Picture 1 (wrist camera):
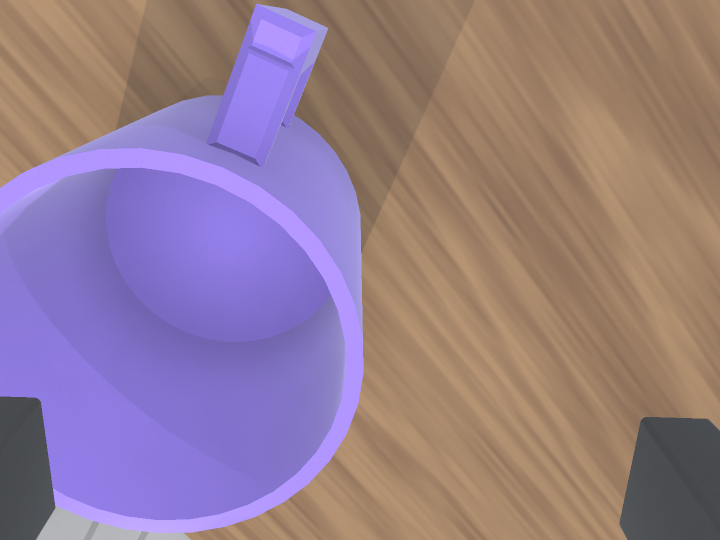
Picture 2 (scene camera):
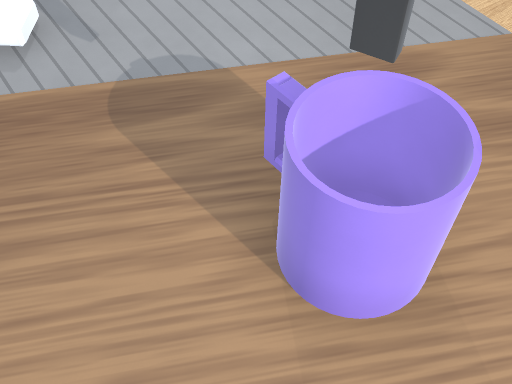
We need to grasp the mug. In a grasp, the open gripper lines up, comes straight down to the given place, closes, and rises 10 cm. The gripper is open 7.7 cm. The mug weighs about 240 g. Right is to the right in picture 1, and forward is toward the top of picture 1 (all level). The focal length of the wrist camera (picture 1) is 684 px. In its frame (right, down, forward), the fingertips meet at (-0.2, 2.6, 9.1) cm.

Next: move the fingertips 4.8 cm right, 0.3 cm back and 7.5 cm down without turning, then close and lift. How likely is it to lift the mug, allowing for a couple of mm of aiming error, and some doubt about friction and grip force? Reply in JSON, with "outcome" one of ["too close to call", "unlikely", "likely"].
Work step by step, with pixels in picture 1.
Open fingertips: (386, 276) and (708, 287)
Their height above the table: 6.2 cm
Way in: a finger hits the mug at (346, 290).
Answer: {"outcome": "unlikely"}

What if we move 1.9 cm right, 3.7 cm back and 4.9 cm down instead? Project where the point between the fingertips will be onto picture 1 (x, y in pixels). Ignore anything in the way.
(435, 471)

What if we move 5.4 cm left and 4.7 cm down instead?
(72, 320)

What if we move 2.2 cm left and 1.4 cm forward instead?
(161, 373)

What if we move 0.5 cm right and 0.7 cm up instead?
(381, 498)
